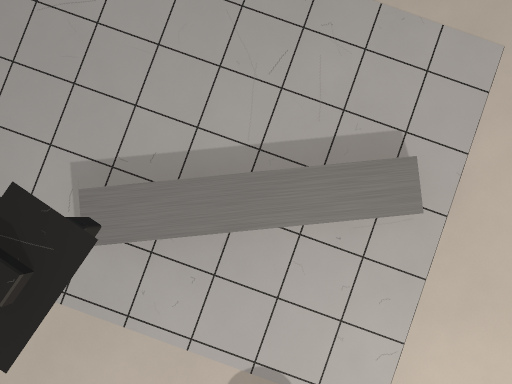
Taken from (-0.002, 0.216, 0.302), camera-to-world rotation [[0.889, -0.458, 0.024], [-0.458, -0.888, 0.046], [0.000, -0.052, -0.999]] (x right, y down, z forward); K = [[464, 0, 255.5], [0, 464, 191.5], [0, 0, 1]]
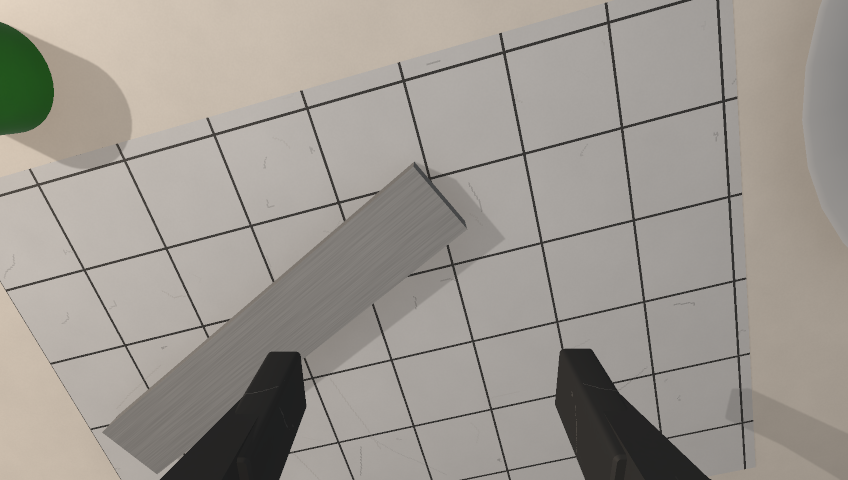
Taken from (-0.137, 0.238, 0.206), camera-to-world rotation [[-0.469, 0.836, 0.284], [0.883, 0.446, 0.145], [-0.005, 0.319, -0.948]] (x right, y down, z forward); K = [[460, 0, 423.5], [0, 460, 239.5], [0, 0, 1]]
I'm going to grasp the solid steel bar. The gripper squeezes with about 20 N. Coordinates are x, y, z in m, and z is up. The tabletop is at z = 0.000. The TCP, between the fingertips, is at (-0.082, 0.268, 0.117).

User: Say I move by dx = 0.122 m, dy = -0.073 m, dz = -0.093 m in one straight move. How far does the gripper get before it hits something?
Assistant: All the way
